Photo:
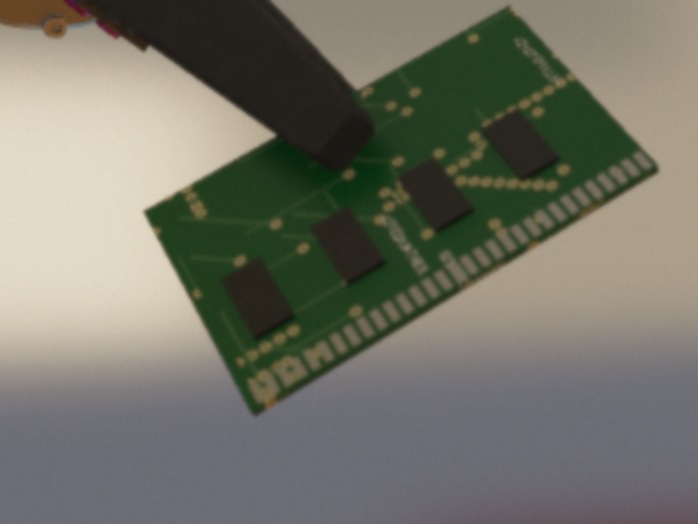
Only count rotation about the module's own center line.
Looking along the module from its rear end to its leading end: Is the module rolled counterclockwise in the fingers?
Yes

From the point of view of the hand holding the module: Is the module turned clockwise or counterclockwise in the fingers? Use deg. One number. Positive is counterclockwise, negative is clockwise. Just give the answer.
19

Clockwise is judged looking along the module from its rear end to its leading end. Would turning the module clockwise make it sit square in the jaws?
Yes

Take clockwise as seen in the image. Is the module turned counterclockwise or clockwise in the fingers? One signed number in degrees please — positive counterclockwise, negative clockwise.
-19
